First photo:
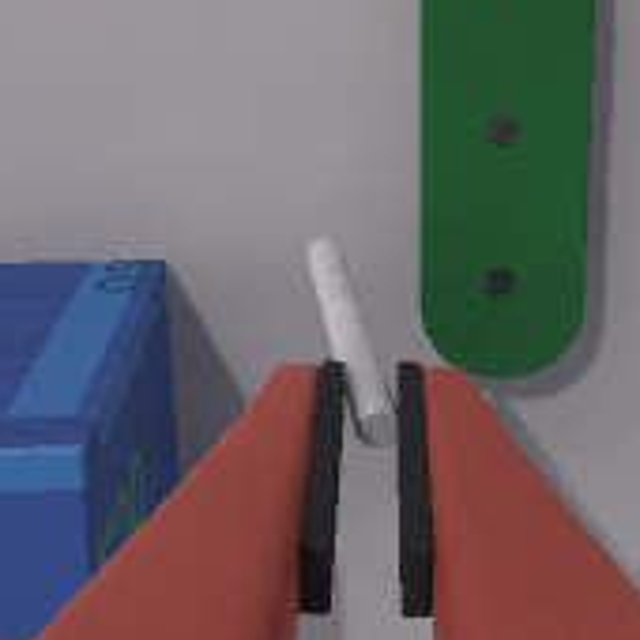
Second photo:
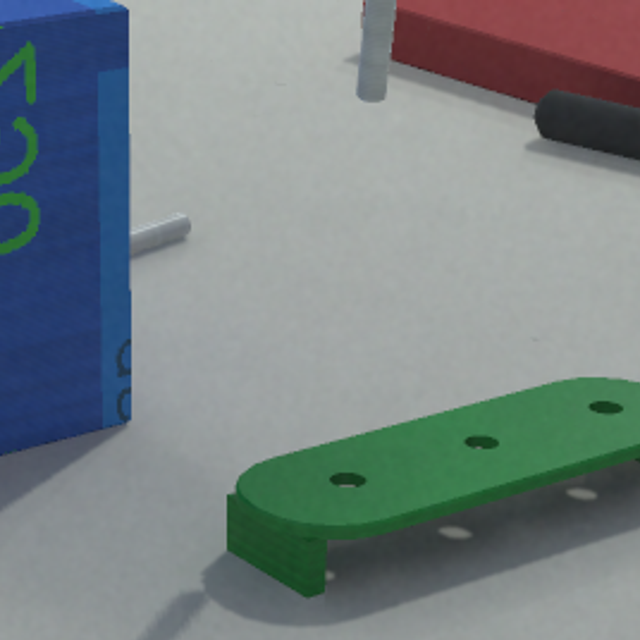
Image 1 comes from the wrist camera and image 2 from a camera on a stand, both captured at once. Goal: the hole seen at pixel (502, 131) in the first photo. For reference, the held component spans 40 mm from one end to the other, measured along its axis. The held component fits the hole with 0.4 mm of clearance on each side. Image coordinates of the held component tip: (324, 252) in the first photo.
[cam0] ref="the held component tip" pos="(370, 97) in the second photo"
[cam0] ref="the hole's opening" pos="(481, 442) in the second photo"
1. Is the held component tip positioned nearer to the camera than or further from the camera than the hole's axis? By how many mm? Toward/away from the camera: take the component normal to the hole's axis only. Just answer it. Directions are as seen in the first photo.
0.7 mm further
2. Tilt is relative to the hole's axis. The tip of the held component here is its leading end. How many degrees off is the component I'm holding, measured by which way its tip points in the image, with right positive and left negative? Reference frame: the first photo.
-9°
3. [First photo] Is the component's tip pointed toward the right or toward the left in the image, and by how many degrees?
Toward the left, 9°
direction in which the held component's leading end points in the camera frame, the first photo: [-0.16, -0.30, 0.94]
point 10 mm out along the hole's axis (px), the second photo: (486, 374)
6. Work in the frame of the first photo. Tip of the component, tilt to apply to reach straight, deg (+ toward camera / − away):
-4°
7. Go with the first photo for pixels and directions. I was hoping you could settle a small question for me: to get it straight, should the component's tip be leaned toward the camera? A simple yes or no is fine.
No
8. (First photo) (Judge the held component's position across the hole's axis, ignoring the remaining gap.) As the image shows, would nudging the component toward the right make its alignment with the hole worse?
No
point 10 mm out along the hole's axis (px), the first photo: (508, 150)
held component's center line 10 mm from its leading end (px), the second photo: (378, 26)
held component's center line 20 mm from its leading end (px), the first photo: (348, 329)
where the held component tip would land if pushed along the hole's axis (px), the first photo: (337, 149)
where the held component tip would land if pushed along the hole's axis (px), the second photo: (358, 391)
